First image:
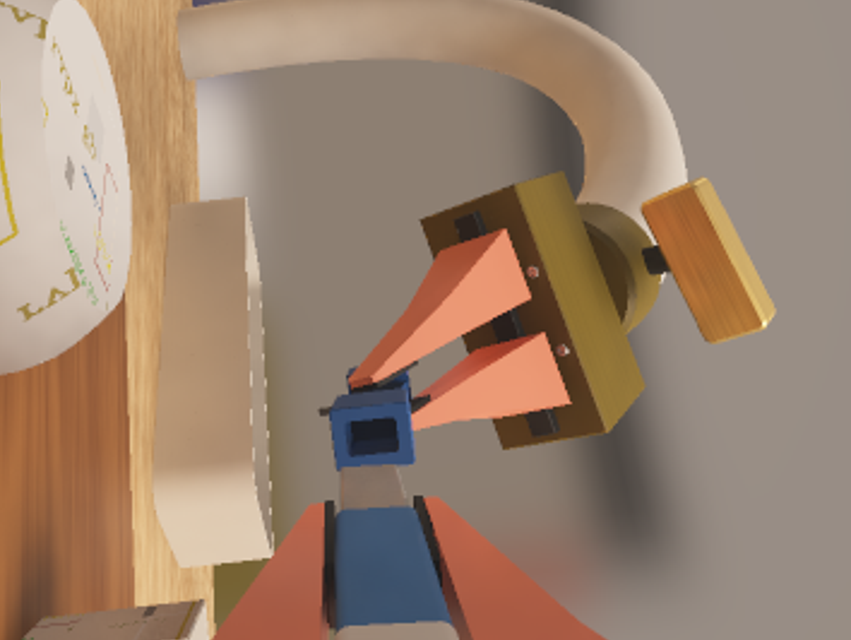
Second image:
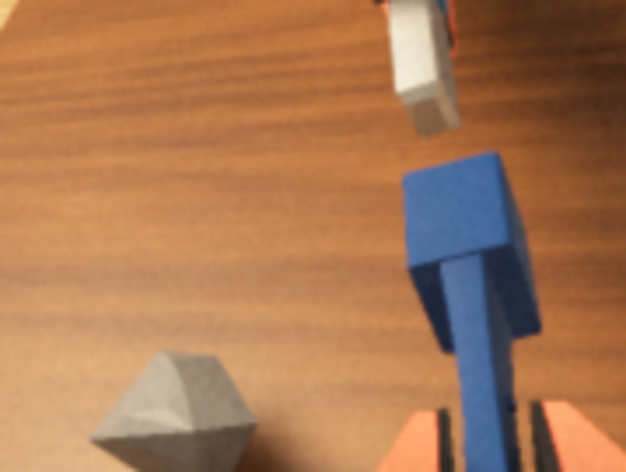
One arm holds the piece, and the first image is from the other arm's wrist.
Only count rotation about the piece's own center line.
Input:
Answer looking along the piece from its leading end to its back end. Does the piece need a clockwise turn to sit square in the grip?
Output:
No

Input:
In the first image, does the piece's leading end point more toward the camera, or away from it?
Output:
Toward

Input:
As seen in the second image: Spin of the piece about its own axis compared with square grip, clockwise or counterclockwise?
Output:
Counterclockwise

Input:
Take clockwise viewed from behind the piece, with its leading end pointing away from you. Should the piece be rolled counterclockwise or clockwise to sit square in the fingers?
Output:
Clockwise
